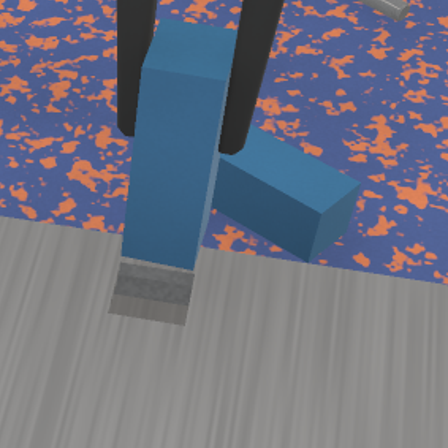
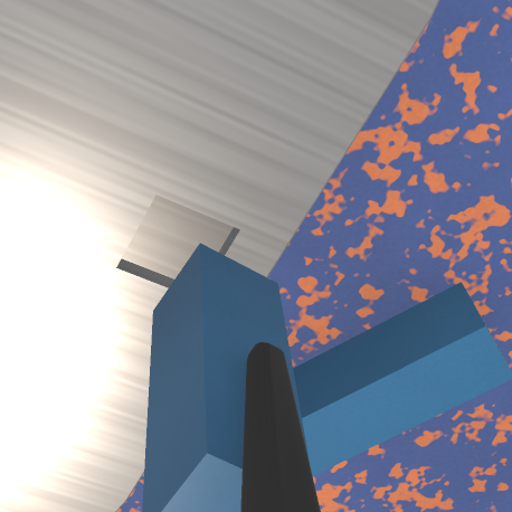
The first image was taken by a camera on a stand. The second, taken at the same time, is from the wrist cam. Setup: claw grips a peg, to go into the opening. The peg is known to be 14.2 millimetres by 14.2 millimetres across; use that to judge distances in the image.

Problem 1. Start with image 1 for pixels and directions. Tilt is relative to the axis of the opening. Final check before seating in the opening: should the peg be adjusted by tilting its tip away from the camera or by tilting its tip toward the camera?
It should be adjusted by tilting its tip 3° toward the camera.
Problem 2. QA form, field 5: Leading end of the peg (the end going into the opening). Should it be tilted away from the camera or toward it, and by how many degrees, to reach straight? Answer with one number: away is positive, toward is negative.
-3°
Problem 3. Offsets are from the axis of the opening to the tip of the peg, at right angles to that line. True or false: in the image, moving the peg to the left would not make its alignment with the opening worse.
True
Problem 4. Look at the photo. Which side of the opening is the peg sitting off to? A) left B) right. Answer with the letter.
B
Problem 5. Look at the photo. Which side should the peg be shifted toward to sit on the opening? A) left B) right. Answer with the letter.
A
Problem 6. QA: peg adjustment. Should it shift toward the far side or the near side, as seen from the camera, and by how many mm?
Near side, 6.4 mm
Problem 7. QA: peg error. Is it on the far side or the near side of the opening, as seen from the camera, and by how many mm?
Far side, 6.4 mm
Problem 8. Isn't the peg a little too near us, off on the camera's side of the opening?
No
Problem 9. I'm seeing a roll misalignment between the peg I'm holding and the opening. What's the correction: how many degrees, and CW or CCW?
4° CCW
